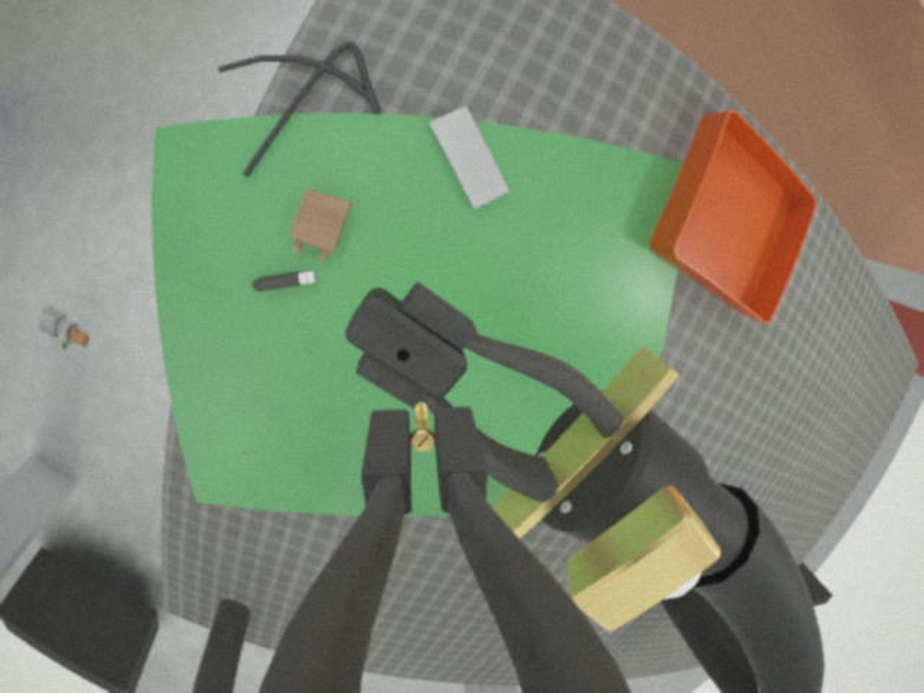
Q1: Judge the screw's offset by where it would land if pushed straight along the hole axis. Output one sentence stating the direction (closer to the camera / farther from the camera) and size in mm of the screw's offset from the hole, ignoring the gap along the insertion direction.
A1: The screw is 5.0 mm farther from the camera.
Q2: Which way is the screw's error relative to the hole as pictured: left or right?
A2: Right
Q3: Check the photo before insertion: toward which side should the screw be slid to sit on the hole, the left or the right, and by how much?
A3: The left, 5.3 mm
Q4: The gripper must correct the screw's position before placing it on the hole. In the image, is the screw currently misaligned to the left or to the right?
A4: To the right
